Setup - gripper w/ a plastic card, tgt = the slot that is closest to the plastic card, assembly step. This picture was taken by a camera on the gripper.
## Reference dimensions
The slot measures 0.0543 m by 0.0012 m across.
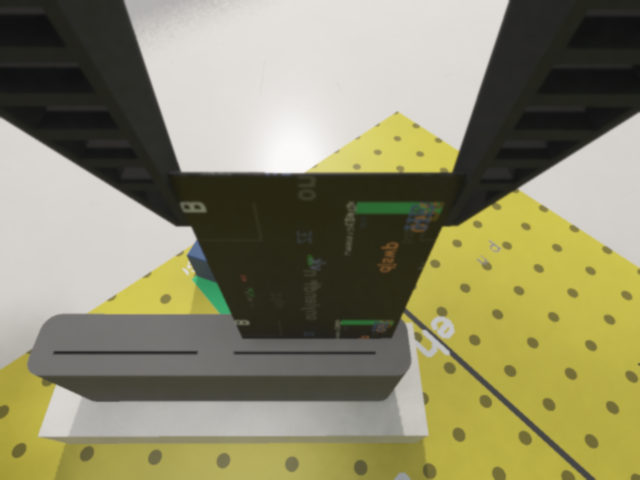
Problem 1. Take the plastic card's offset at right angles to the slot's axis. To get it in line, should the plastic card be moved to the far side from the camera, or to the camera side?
To the camera side, 2 mm.

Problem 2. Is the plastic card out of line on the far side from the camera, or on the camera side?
On the far side from the camera, 2 mm.

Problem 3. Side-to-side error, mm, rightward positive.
5 mm

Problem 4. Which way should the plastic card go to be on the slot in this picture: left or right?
left
